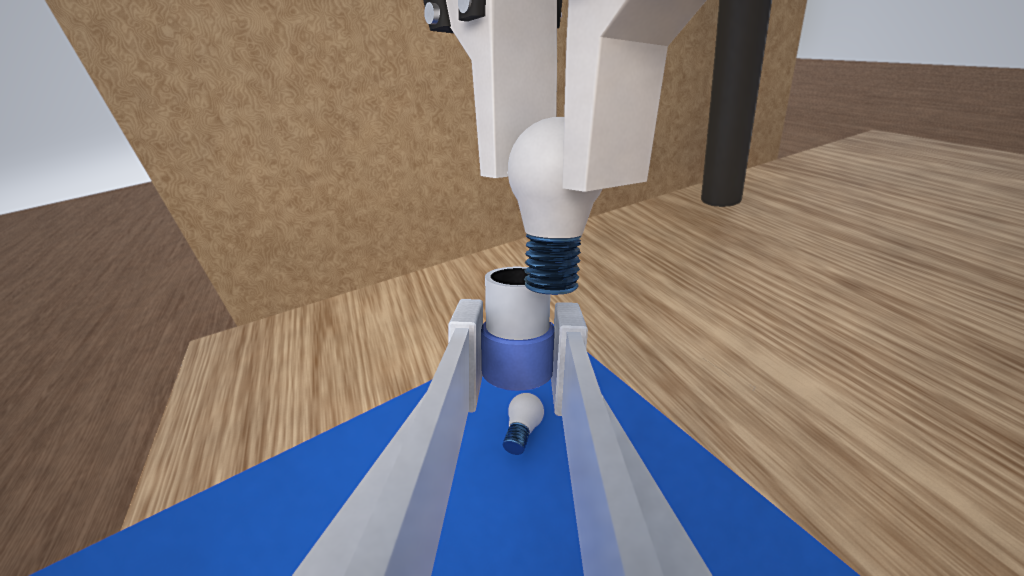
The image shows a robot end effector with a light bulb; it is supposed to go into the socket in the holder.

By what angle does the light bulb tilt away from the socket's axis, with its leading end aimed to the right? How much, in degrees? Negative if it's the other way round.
-1
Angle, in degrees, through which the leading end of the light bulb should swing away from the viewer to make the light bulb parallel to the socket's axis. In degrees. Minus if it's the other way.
2
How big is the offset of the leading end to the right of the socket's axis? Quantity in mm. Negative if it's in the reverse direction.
8.8
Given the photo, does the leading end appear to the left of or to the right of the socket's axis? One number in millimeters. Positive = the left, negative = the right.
-8.8
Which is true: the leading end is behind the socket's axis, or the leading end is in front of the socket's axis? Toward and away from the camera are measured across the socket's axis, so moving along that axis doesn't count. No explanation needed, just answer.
In front
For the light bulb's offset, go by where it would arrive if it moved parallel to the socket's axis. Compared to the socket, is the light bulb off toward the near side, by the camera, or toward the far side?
Toward the near side, 9.4 mm.
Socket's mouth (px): (518,276)
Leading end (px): (551,286)
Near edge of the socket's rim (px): (516,285)
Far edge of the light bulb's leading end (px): (550,279)
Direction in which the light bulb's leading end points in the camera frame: [-0.02, 0.95, 0.31]
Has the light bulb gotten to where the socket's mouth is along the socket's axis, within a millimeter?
Yes
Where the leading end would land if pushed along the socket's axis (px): (551,288)
